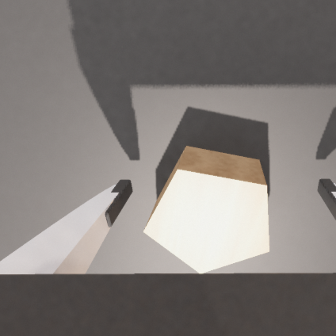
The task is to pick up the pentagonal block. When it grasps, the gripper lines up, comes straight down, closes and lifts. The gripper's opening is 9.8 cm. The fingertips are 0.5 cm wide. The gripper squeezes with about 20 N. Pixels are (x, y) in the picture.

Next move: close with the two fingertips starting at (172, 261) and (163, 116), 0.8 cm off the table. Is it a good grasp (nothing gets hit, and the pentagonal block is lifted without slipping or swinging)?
No.
